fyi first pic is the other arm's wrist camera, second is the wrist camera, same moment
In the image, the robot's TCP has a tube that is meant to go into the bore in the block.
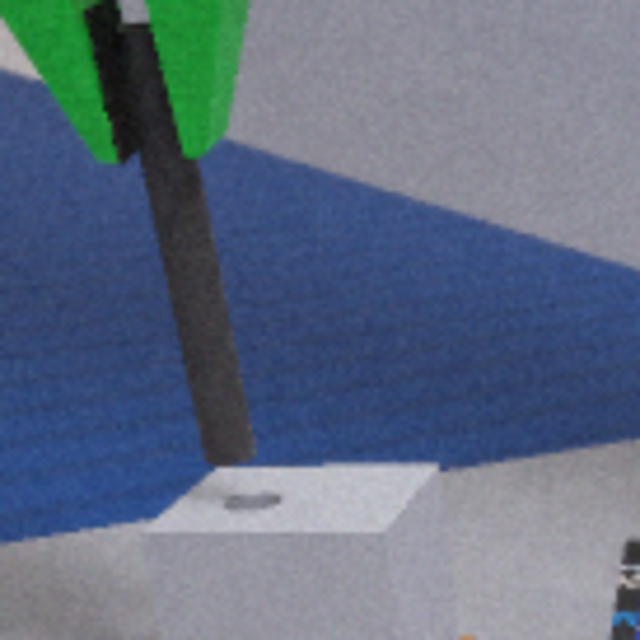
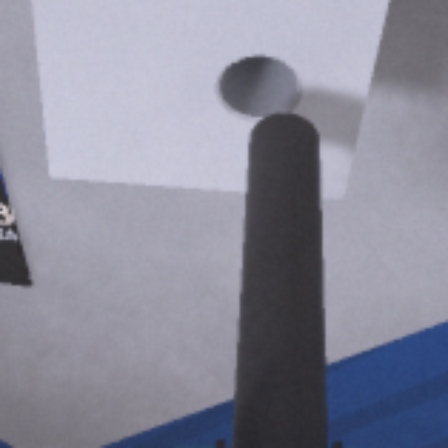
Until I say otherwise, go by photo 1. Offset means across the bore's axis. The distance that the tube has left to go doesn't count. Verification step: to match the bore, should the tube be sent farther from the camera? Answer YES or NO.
NO
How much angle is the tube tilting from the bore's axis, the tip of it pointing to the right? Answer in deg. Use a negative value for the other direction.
2
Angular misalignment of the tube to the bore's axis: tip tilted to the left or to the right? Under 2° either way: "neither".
neither
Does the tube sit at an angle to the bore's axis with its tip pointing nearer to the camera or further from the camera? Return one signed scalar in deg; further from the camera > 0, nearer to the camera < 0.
7
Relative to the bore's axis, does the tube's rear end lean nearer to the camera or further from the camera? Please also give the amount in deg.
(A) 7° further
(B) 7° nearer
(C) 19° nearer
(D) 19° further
B
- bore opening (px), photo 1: [253, 500]
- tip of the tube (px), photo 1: [230, 456]
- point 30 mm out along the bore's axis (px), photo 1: [226, 341]
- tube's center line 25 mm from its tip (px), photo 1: [203, 326]
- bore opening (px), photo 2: [259, 89]
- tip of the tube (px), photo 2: [284, 141]
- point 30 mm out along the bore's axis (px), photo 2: [254, 254]
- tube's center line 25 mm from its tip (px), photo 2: [282, 269]
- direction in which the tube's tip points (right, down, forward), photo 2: [0.04, -0.68, 0.73]
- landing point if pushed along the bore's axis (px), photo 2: [284, 101]
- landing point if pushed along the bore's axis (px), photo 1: [237, 498]
